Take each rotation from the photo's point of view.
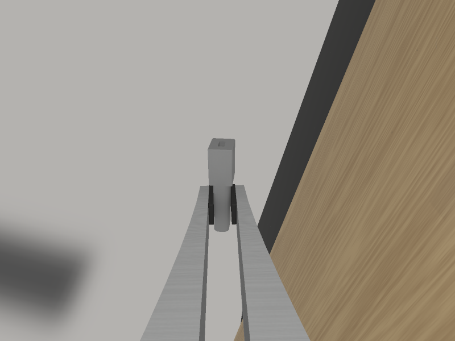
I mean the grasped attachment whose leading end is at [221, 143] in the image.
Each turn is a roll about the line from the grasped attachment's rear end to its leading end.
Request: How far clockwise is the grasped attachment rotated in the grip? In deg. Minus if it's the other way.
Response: 7
